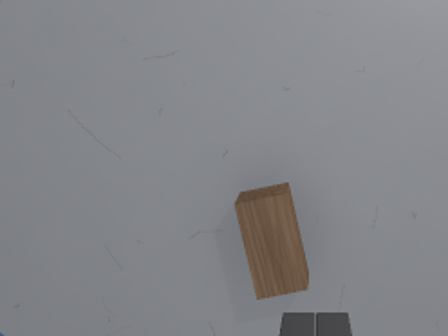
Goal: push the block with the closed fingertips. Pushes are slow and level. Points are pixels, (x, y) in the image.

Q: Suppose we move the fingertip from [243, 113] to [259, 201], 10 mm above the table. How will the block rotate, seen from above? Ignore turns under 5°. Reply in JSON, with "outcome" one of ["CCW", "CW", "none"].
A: {"outcome": "none"}
